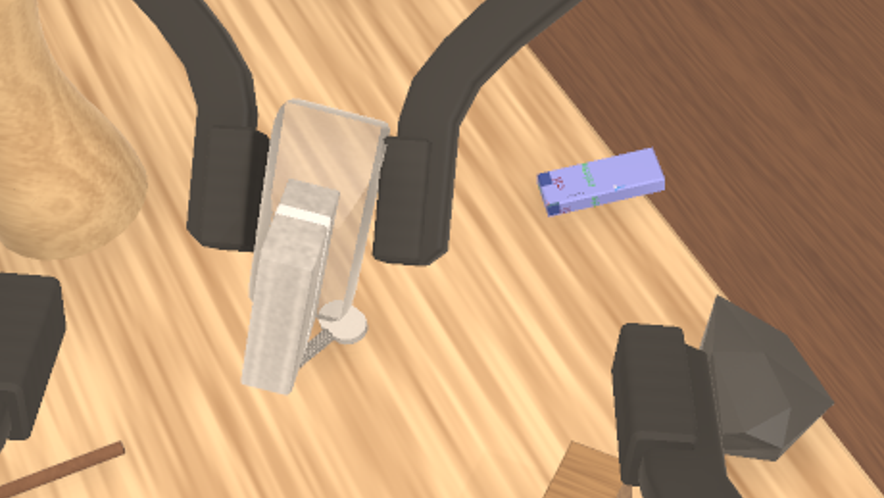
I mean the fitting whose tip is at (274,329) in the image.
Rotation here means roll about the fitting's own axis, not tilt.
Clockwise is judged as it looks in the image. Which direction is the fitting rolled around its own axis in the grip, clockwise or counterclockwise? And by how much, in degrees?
16° clockwise
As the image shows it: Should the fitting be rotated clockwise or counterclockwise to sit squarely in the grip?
counterclockwise
